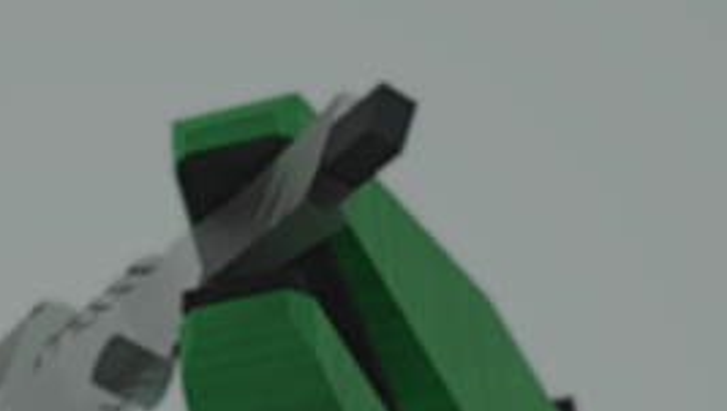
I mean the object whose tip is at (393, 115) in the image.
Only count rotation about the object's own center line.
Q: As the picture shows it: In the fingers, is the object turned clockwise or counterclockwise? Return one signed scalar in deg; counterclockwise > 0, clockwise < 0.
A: -14
